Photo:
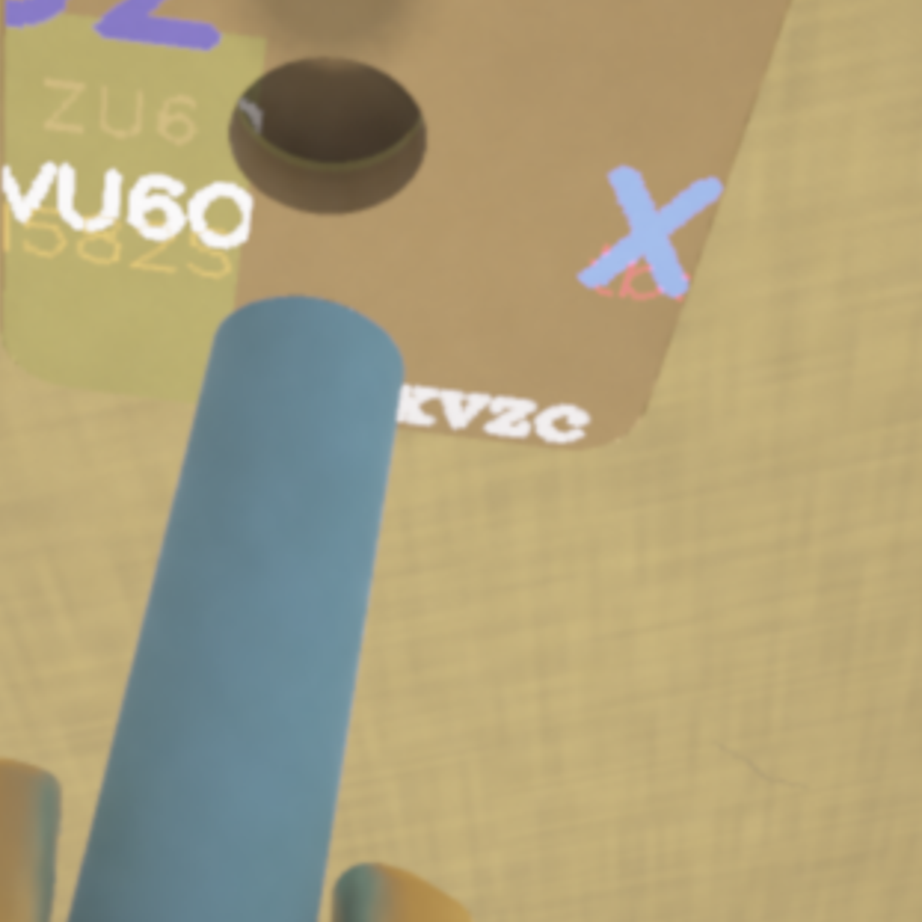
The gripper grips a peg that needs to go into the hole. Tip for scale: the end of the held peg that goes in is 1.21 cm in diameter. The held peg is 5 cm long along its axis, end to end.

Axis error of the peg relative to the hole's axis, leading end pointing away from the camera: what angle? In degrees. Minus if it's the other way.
-6

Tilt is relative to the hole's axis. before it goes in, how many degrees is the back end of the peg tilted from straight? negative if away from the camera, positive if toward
-6°

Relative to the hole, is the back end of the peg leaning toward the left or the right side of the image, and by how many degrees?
Toward the left side, 5 degrees

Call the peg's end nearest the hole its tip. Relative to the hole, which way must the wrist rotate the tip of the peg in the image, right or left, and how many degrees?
Left, 5 degrees

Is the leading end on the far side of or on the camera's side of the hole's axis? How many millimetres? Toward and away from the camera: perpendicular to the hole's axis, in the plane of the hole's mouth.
0.4 mm to the far side
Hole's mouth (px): (327, 138)
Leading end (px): (309, 351)
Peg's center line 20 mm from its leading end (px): (254, 623)
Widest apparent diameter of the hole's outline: 199 px
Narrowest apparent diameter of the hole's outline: 157 px
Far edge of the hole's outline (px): (321, 214)
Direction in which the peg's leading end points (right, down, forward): [0.19, -0.73, 0.65]
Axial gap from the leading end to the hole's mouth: 21.2 mm
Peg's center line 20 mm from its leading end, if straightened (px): (289, 607)
